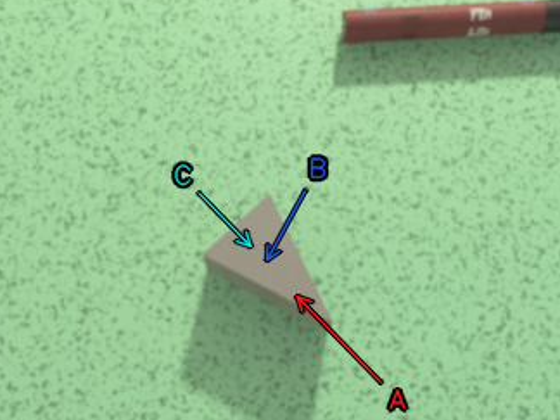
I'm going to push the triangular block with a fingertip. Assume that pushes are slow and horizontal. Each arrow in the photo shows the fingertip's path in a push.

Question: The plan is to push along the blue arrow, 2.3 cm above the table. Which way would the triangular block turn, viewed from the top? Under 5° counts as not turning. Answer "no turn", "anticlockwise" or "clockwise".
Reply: anticlockwise
